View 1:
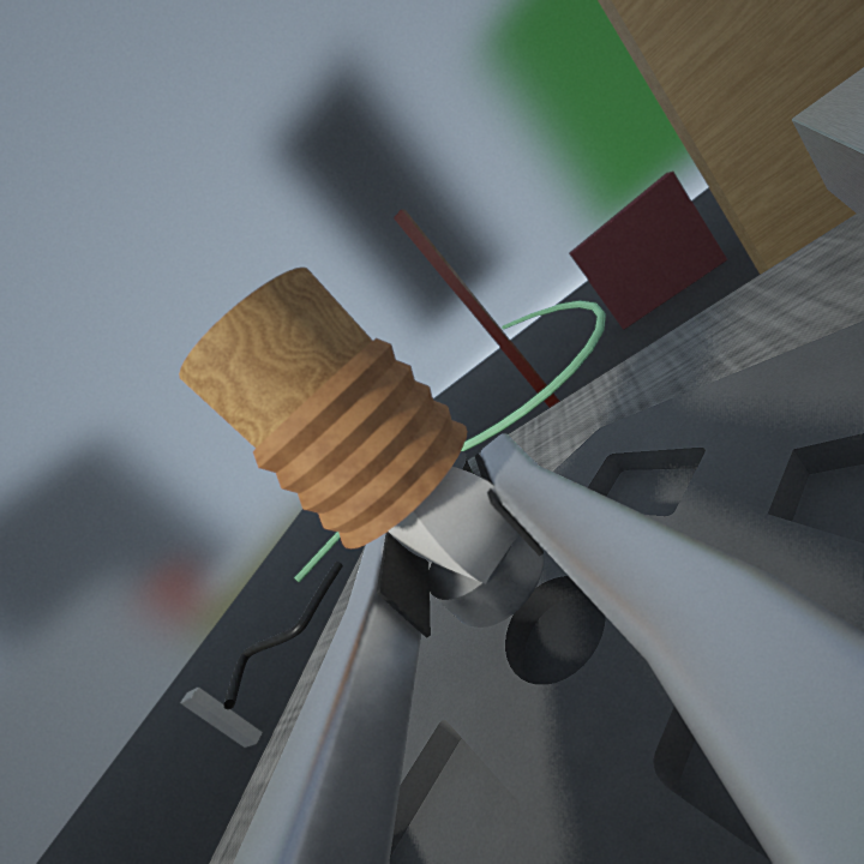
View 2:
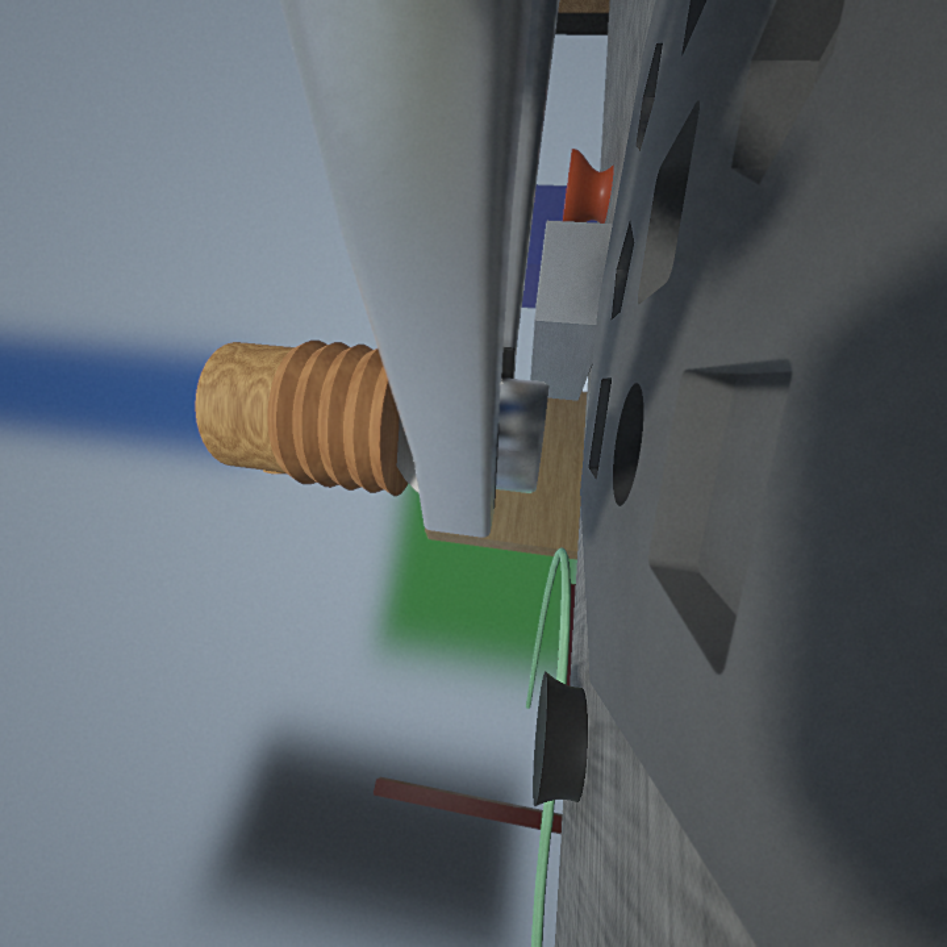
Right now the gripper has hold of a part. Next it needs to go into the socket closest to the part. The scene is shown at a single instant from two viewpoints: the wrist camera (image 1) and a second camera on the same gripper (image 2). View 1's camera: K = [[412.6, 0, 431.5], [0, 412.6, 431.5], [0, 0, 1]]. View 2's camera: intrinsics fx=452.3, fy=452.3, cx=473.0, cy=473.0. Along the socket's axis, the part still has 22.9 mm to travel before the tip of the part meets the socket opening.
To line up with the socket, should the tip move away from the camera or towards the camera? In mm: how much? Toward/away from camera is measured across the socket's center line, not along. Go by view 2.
away, 0.9 mm

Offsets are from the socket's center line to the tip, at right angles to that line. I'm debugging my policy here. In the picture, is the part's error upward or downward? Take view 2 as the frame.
Downward
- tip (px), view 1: (499, 578)
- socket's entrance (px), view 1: (551, 625)
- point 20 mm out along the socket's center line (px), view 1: (509, 582)
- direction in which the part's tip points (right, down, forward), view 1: [0.66, 0.71, 0.24]
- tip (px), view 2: (542, 438)
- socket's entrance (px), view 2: (626, 445)
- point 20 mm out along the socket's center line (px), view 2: (552, 437)
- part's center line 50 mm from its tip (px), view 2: (369, 419)
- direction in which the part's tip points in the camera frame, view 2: [0.99, 0.12, -0.12]
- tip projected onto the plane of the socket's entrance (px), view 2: (626, 447)
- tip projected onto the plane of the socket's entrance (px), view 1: (548, 627)

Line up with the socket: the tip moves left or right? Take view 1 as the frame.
right

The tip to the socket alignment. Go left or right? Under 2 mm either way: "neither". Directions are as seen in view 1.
neither
